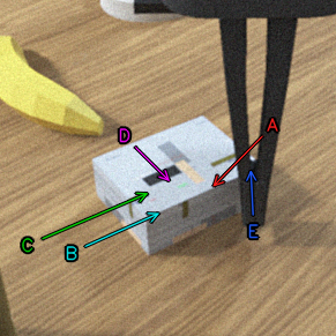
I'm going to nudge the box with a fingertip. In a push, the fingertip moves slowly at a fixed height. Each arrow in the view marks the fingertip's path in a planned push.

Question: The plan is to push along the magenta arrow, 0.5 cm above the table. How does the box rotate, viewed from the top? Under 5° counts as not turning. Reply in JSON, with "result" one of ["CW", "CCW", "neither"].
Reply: {"result": "neither"}
